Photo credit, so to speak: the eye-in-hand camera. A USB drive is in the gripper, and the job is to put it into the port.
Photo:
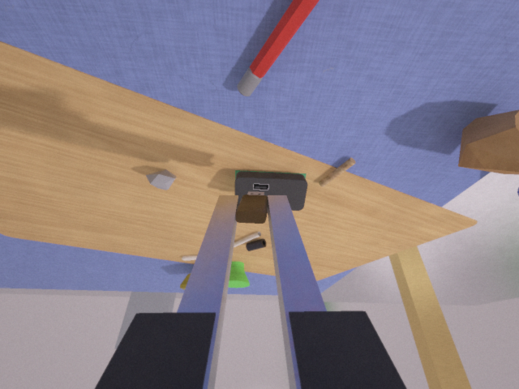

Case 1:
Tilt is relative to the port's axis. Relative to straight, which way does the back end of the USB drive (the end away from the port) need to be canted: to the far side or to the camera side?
Far side
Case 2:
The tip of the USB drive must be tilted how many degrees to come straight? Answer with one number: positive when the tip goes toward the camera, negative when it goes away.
+11°
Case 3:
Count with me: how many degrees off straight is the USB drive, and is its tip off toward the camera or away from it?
11 degrees, away from the camera.
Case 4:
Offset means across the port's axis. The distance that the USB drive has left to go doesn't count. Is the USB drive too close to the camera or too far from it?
Too close
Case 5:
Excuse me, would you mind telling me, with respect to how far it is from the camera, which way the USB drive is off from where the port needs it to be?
Too near the camera
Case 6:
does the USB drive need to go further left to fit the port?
no
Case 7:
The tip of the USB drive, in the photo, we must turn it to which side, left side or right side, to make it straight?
left
